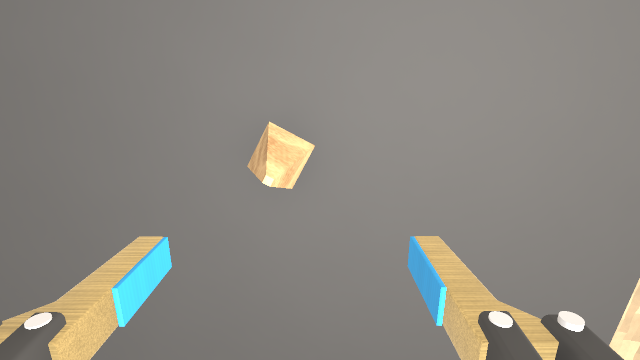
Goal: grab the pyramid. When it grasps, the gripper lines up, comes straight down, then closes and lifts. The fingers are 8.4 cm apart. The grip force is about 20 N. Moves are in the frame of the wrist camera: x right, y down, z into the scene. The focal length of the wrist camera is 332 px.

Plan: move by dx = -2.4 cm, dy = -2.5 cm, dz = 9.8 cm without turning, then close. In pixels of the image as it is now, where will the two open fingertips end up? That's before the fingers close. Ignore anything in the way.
(201, 180) and (331, 180)

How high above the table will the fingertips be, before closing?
7.4 cm

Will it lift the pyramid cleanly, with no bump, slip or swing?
Yes.
